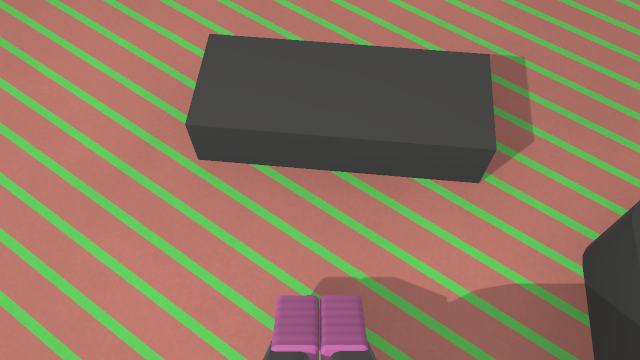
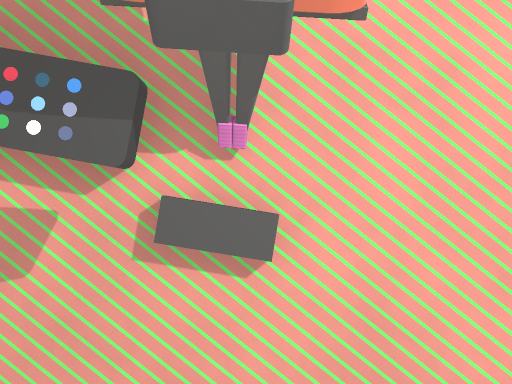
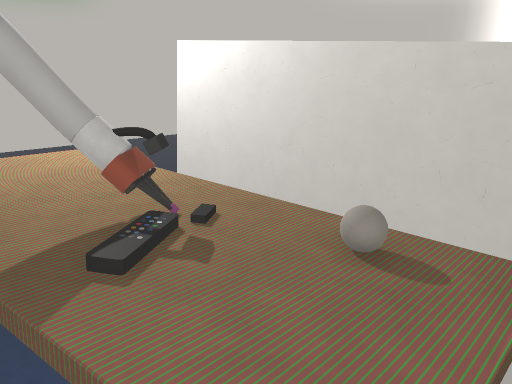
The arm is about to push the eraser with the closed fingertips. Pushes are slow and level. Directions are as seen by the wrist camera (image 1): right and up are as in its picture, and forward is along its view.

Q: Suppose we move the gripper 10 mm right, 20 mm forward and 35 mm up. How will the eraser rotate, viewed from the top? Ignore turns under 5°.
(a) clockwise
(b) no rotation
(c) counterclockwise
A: c

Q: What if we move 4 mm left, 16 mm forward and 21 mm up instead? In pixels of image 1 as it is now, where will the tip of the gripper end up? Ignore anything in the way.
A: (299, 197)
